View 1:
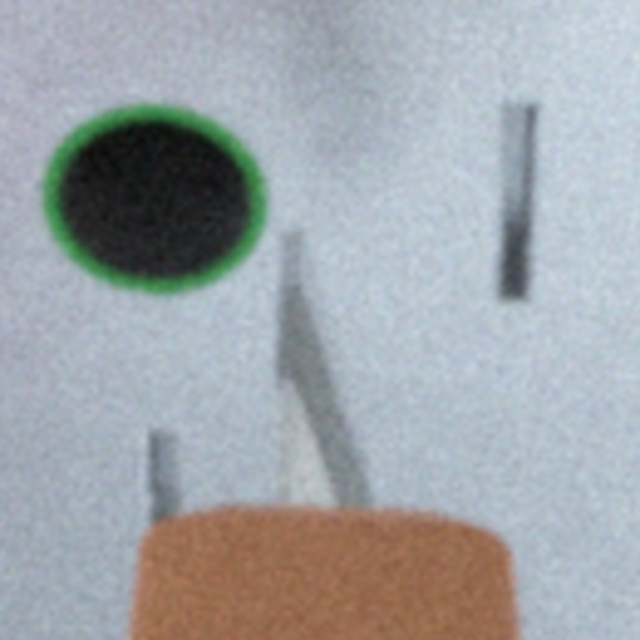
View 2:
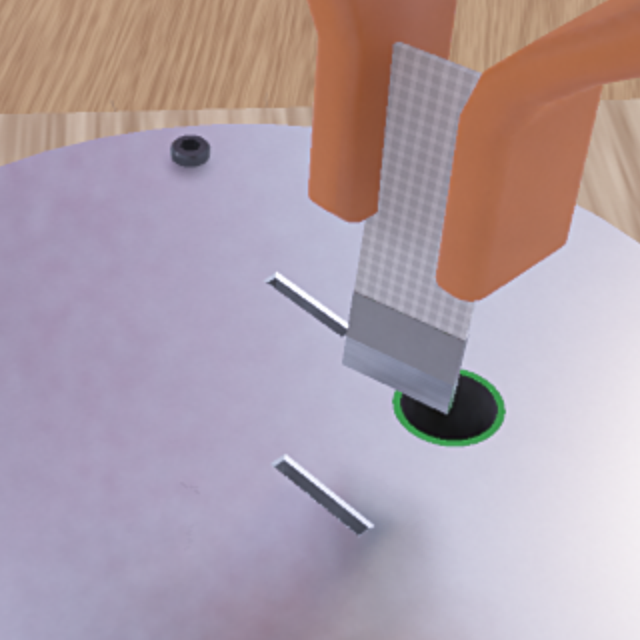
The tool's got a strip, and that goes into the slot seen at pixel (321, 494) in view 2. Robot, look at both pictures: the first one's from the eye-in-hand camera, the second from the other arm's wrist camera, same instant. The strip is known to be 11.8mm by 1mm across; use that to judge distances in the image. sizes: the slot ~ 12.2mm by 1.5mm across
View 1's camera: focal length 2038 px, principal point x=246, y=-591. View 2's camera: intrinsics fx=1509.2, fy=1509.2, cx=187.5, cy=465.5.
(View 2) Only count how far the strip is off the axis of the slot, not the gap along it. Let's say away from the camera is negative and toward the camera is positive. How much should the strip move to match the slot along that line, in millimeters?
+7.8 mm
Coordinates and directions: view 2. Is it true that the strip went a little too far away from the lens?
Yes
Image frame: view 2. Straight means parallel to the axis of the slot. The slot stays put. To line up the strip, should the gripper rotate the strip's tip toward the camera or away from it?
Rotate the tip 2° toward the camera.
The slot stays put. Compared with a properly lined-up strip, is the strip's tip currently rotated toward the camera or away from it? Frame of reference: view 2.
The tip is rotated 2° away from the camera.
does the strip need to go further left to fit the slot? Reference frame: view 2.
yes
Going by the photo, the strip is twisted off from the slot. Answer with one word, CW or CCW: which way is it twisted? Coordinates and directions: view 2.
CCW
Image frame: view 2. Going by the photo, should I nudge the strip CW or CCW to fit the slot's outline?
Nudge it 16° CW.
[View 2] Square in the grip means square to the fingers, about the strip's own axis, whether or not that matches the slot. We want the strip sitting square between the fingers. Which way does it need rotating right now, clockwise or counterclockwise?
It needs rotating clockwise, by 16°.
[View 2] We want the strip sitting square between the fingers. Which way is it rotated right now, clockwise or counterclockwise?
Right now it's rotated counterclockwise, by 16°.
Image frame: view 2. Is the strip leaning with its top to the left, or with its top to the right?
Top to the right
